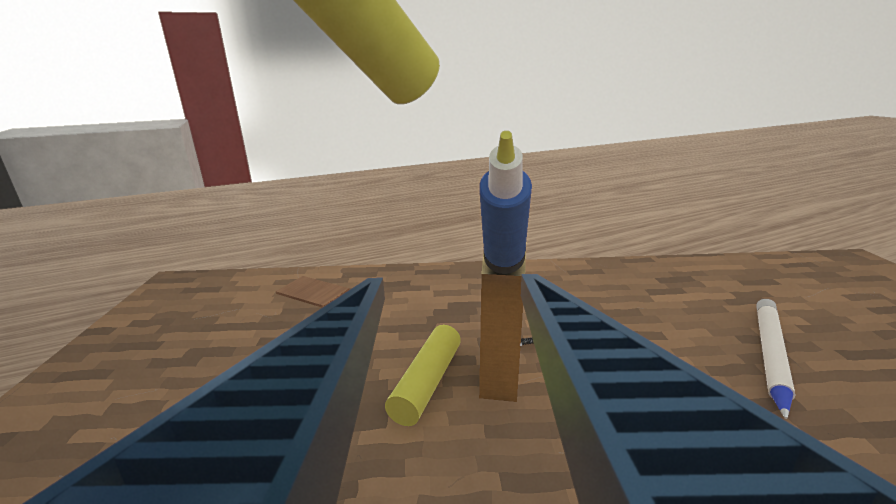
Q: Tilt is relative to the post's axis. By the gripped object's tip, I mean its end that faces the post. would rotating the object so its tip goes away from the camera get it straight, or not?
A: no

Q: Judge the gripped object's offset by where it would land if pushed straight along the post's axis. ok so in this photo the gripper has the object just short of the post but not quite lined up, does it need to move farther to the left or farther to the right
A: farther to the right

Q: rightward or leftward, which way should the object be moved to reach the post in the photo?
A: rightward

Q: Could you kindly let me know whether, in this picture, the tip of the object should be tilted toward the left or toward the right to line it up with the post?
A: The tip should be tilted toward the left.

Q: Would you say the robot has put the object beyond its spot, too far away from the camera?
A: Yes

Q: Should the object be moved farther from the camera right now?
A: No

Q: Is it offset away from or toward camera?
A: Away
